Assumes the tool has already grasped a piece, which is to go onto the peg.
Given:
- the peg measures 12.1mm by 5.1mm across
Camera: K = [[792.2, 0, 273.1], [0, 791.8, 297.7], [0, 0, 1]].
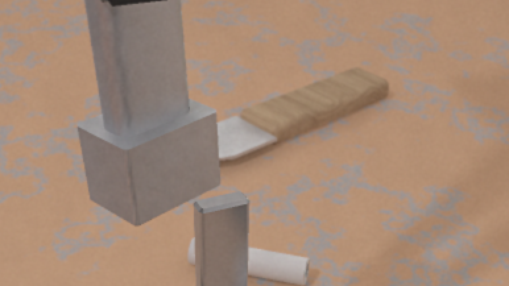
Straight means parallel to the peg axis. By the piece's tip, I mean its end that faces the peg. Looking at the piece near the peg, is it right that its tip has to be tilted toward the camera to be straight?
No
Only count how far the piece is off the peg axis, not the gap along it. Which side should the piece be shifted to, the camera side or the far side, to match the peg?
The far side, 8.5 mm.
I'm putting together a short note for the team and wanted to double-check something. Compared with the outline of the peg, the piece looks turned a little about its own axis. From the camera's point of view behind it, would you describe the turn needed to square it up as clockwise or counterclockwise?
Clockwise
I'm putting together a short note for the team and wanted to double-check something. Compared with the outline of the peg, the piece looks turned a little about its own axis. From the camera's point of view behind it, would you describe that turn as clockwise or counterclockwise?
Counterclockwise
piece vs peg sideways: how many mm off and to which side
13.7 mm, left
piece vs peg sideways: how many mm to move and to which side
13.7 mm, right
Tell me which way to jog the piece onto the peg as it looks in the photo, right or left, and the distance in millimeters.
Right, 13.7 millimeters
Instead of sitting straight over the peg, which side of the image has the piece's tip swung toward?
Right
